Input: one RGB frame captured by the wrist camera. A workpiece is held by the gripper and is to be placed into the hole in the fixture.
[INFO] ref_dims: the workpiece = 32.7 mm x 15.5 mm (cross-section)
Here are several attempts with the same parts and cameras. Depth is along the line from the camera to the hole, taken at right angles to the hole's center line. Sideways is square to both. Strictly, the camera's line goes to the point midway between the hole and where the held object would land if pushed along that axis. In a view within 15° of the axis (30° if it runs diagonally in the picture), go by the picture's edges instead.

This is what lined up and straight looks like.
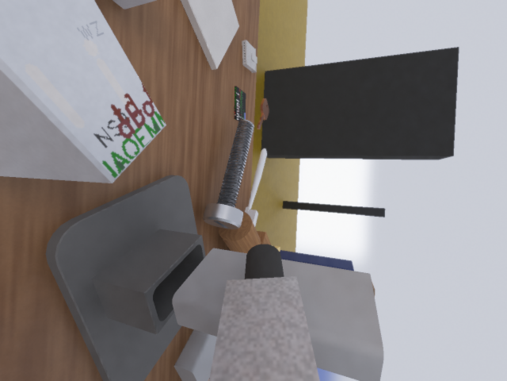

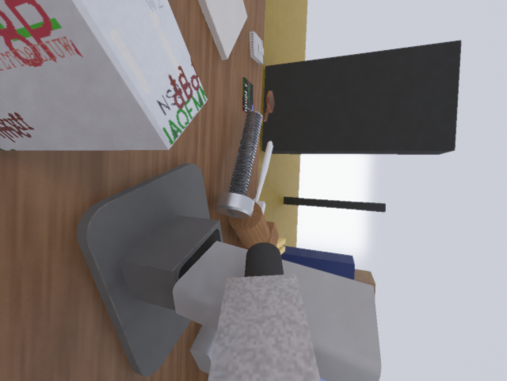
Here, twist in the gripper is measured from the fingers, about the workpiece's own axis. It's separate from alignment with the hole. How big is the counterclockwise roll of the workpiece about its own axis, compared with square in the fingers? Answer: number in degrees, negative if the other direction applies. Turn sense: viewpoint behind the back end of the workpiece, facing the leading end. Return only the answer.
0
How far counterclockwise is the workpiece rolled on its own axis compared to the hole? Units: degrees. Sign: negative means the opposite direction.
-1
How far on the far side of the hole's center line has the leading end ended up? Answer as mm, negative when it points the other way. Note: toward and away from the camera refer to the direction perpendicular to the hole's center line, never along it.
-3.5
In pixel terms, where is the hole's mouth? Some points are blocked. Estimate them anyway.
[203, 260]
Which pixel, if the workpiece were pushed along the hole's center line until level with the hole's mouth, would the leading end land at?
[196, 272]
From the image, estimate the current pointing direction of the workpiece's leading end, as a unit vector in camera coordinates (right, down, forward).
[-0.93, -0.16, 0.34]

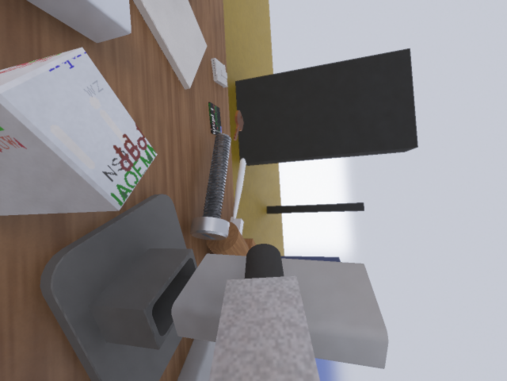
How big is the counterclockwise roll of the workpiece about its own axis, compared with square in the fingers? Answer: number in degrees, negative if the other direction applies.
0
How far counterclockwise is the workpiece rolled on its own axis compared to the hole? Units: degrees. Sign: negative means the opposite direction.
0
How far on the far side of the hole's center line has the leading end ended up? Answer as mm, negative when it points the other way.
-9.0
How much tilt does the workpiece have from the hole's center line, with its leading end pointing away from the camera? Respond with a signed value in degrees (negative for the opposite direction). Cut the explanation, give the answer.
-2
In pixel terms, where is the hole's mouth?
[178, 292]
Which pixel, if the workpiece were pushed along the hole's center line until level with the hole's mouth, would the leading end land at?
[168, 288]
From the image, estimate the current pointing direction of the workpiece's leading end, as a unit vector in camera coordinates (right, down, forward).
[-0.97, 0.01, 0.23]

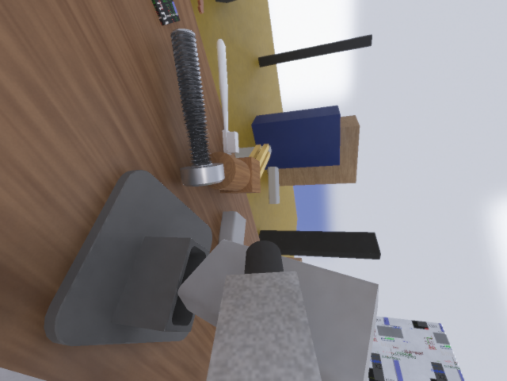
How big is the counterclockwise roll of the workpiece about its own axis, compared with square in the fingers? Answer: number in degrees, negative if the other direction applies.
+12
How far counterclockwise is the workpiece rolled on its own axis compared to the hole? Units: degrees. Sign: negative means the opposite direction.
-26
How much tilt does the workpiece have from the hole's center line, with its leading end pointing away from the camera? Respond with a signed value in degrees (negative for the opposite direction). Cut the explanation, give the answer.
+13
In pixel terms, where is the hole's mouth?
[191, 284]
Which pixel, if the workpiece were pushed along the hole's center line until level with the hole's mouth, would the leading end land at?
[191, 271]
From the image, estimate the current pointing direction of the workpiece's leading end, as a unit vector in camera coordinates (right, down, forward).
[-0.83, -0.08, 0.55]

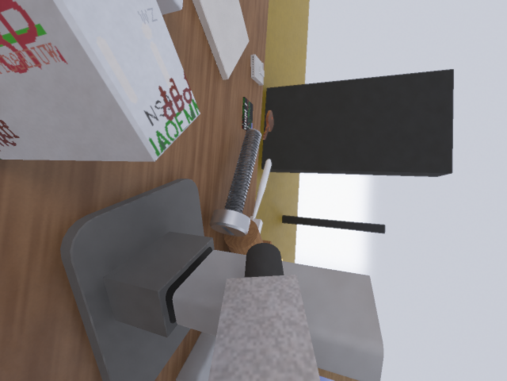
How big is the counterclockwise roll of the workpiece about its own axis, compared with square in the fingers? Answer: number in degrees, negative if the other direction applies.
-4
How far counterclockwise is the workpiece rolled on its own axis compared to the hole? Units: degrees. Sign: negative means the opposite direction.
0
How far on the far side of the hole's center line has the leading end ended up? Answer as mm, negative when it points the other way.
+0.4
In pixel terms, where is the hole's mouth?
[194, 280]
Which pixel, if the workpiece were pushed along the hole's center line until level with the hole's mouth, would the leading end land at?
[194, 281]
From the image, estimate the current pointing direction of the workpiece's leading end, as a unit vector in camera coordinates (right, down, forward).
[-0.94, -0.05, 0.33]

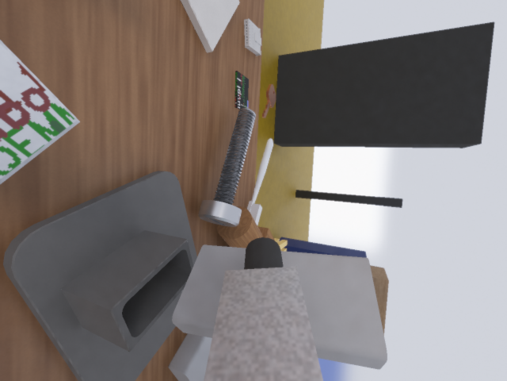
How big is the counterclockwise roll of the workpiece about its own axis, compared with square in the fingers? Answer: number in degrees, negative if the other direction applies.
+21
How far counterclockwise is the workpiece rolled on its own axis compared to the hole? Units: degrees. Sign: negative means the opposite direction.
+18
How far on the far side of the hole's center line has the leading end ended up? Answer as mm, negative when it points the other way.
+6.5
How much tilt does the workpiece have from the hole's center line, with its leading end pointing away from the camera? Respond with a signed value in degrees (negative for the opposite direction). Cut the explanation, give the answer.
-5
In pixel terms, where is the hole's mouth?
[162, 288]
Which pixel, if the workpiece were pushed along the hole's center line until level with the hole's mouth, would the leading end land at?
[176, 279]
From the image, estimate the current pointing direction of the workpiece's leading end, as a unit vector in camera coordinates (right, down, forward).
[-0.97, 0.00, 0.24]

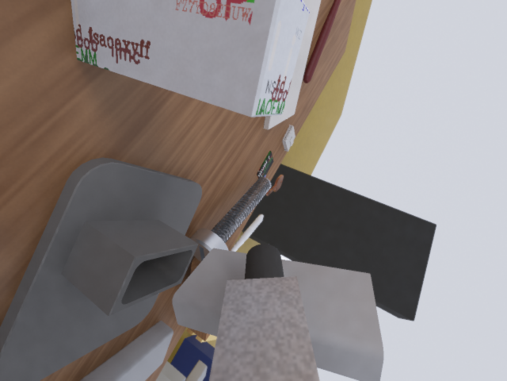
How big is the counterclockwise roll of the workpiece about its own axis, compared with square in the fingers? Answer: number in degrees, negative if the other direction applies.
0
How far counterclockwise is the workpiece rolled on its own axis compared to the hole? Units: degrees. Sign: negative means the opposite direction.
+28
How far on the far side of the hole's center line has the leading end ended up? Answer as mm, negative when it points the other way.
+10.0
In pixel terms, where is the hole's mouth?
[162, 273]
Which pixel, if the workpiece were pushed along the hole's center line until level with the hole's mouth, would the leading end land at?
[179, 268]
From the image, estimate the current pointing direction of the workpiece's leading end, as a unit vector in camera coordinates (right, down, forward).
[-0.94, -0.05, 0.33]

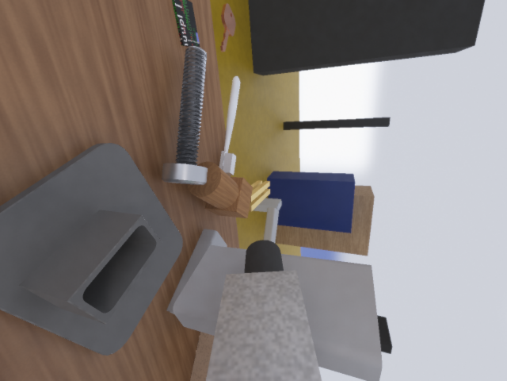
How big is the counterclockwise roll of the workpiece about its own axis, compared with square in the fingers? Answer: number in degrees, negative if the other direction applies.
+14
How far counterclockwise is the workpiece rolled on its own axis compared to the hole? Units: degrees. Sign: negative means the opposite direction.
-7
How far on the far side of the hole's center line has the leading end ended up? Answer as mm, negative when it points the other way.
+16.5
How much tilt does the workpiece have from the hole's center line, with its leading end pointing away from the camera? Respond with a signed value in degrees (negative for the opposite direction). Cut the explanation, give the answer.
+3
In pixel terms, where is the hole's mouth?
[125, 265]
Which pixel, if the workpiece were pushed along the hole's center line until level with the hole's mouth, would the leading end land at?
[151, 271]
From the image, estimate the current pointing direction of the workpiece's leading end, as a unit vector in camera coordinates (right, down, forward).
[-0.93, -0.01, 0.36]
